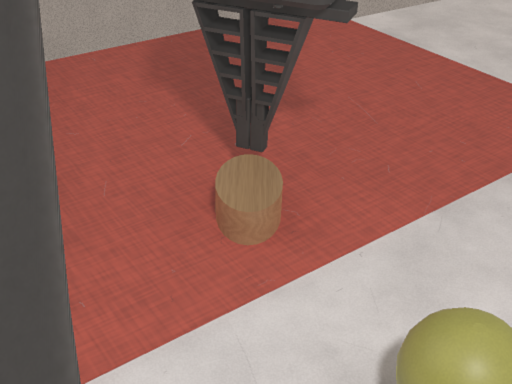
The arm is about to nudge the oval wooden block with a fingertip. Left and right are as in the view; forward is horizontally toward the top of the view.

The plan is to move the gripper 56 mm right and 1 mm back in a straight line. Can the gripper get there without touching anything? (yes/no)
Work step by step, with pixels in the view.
Path of the gripper's tip: [251, 146] to [348, 149]
Height above the table: 16 mm to 16 mm
Nothing is in the way.
Answer: yes
